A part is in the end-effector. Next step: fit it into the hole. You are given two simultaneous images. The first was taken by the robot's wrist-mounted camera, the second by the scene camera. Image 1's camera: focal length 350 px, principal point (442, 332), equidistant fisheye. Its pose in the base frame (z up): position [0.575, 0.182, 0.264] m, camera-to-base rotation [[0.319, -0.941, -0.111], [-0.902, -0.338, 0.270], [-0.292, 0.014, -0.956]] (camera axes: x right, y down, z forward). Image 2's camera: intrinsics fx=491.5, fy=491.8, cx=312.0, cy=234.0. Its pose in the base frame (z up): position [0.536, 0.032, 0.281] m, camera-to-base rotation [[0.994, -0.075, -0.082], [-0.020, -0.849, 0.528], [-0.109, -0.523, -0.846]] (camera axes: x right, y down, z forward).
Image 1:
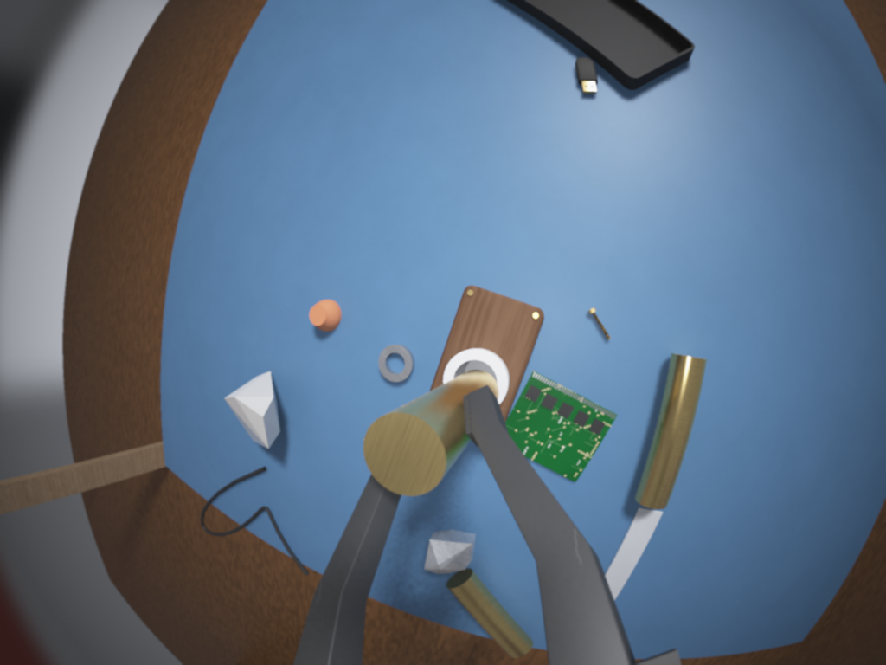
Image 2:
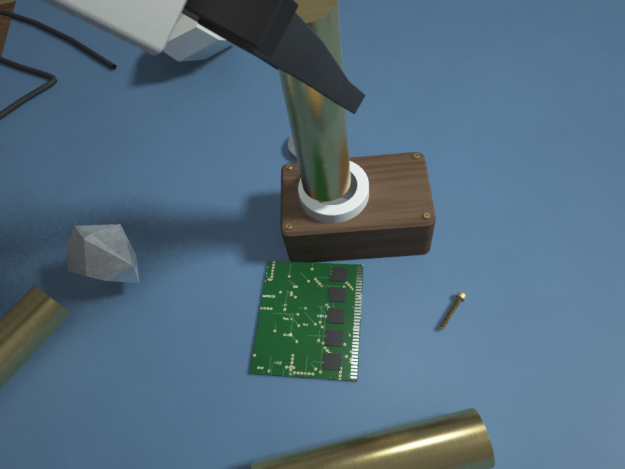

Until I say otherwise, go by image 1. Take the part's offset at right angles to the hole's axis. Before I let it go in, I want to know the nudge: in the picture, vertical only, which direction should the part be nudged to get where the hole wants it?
Up
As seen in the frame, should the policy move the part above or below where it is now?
Above
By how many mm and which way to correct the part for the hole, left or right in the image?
3.1 mm left
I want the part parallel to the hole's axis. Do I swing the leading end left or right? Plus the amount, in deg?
0 degrees
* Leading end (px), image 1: (476, 392)
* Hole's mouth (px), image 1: (474, 382)
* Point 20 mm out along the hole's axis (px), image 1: (467, 387)
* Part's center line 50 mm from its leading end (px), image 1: (455, 410)
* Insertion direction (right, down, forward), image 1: [0.29, -0.01, 0.96]
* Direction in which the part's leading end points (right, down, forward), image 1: [0.29, -0.01, 0.96]
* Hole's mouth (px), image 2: (333, 185)
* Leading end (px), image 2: (326, 181)
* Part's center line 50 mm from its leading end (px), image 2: (317, 119)
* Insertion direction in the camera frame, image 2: [0.11, 0.52, 0.85]
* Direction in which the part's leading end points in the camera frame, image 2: [0.11, 0.52, 0.85]
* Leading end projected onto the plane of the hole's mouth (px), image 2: (327, 191)
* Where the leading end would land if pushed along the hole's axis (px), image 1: (479, 389)
